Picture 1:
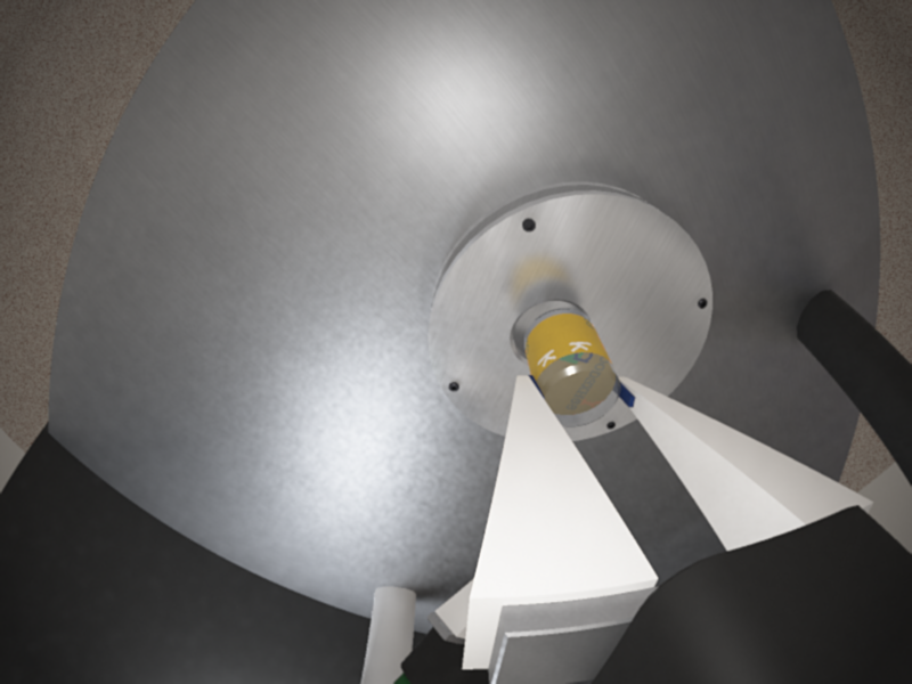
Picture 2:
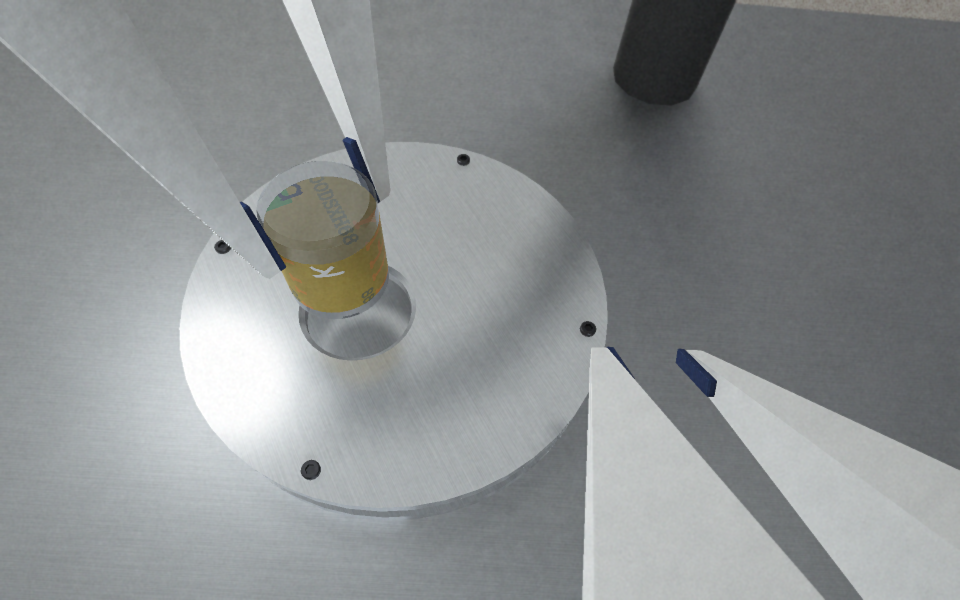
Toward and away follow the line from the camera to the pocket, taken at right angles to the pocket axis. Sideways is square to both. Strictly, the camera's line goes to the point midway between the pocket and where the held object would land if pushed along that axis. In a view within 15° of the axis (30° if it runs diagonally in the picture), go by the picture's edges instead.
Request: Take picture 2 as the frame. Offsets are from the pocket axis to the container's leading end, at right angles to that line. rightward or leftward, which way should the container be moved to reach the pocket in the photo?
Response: rightward
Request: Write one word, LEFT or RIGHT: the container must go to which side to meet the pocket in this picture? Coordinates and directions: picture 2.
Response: RIGHT
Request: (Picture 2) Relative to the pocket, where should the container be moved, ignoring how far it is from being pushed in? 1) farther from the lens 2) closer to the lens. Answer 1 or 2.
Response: 2
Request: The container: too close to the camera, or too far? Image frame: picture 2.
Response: Too far
